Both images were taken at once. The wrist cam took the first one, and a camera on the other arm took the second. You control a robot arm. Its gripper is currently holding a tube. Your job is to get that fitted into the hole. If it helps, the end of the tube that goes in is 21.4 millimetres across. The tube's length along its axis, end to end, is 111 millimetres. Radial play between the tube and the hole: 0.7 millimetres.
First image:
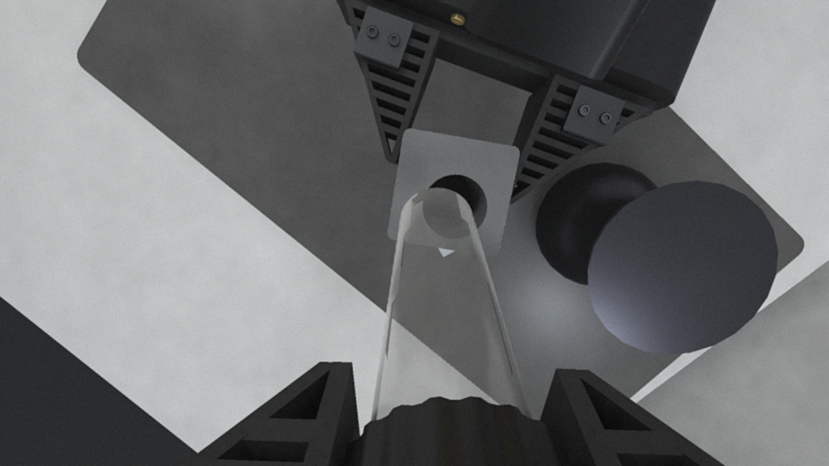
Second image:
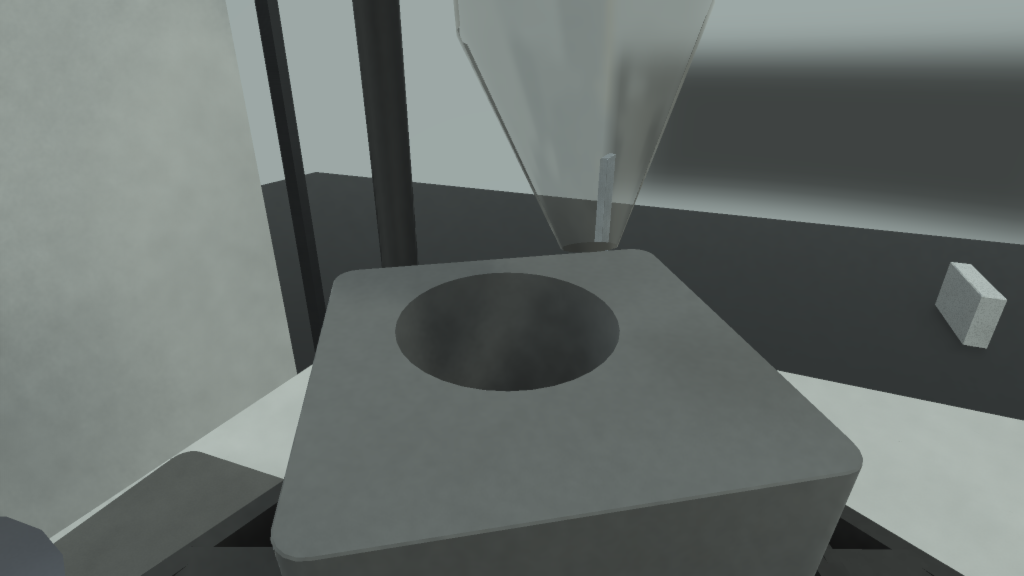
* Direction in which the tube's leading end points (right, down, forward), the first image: [0.03, -0.40, 0.91]
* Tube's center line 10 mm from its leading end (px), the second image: [585, 137]
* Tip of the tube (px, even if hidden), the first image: [435, 201]
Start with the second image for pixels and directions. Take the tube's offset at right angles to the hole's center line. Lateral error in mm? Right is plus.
7.8 mm
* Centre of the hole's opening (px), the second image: [507, 320]
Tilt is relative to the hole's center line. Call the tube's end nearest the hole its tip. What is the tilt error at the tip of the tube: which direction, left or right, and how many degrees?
Right, 5.5°
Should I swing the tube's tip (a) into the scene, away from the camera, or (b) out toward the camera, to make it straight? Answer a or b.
a
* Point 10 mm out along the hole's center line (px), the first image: [457, 210]
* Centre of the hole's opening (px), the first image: [454, 207]
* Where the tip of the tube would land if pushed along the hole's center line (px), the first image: [434, 198]
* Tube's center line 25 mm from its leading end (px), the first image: [437, 231]
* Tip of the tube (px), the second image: [589, 246]
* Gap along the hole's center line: 8.3 mm
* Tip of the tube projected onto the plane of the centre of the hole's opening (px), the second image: [583, 321]
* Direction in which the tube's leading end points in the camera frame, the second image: [0.08, 0.96, 0.25]
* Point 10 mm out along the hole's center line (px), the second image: [507, 229]
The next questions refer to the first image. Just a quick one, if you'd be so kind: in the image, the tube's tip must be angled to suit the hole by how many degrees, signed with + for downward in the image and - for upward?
+13.8°
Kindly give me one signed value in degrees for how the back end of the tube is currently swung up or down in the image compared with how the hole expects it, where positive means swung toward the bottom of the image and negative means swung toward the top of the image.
+13.8°
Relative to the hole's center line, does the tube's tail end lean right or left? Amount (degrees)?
0.3 degrees left
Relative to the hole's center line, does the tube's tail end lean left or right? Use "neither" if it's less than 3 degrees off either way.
neither
